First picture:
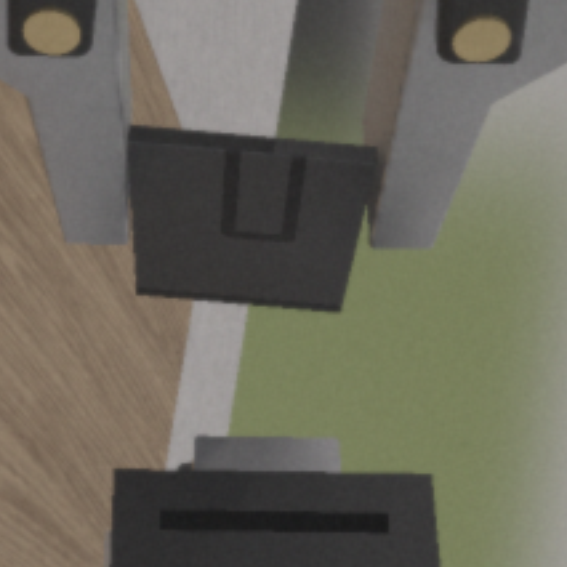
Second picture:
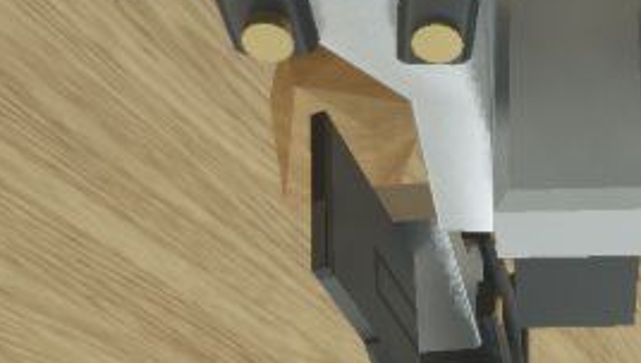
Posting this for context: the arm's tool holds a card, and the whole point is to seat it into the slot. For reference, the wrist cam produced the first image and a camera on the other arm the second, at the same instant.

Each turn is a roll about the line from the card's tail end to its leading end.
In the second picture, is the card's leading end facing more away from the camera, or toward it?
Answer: Toward
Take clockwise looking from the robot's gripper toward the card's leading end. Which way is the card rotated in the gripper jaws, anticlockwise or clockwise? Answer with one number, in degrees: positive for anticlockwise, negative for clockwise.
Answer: -4.8
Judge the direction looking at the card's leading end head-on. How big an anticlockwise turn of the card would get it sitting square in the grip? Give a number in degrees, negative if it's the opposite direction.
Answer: -4.8
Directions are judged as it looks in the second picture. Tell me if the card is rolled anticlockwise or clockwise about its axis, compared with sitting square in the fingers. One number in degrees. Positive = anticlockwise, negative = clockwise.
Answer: 4.8
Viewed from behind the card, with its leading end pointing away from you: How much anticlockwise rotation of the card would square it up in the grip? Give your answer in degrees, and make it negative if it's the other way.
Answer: 4.8
